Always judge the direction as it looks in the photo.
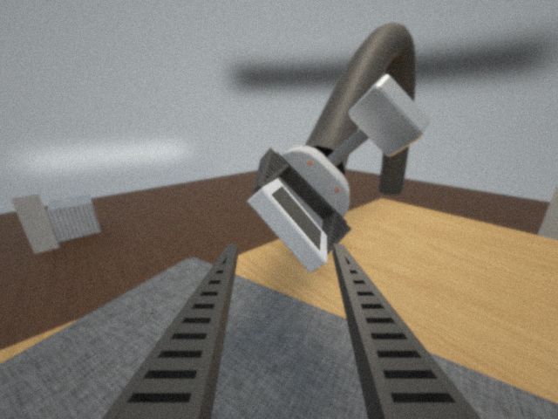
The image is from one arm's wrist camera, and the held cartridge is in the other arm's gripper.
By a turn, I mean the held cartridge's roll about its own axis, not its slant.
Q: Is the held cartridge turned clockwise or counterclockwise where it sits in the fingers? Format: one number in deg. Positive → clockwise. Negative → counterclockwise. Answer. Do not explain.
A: 4
